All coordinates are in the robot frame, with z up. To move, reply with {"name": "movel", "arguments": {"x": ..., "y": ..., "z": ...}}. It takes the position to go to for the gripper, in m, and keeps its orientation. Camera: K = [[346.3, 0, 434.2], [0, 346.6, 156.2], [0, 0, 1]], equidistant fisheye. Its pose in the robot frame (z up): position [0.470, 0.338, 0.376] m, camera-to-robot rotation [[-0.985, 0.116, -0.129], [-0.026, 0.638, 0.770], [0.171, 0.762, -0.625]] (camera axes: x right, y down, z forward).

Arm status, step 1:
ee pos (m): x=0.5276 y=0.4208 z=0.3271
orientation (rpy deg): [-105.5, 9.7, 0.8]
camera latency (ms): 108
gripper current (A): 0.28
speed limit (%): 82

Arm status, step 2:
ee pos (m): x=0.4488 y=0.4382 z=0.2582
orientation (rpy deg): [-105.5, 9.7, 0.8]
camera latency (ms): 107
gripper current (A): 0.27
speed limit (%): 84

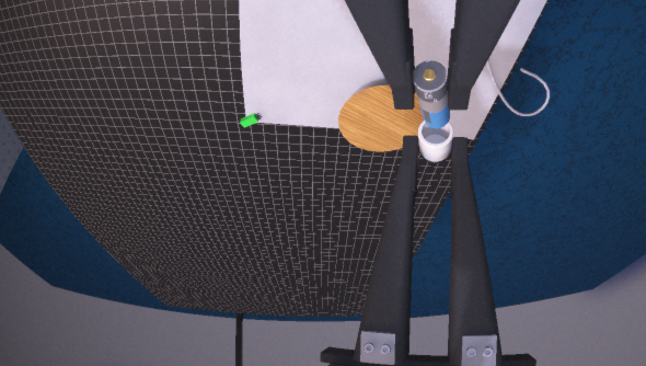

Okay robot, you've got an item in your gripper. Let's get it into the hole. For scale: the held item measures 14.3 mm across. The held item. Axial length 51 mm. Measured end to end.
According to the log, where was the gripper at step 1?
x=0.5276 y=0.4208 z=0.3271

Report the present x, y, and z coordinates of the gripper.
x=0.4488 y=0.4382 z=0.2582
